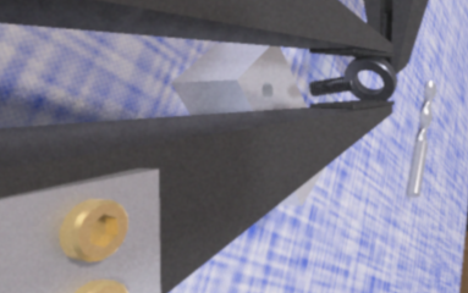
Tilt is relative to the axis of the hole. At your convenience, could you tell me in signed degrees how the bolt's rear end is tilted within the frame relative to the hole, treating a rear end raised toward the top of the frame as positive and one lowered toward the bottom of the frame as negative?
+5.9°

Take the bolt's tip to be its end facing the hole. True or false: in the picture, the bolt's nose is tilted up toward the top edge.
False

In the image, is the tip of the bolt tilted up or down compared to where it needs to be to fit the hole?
down

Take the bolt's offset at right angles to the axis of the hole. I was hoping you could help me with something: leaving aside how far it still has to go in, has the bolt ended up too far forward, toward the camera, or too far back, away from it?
forward

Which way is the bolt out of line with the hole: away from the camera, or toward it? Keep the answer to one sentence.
It is out of line toward the camera.
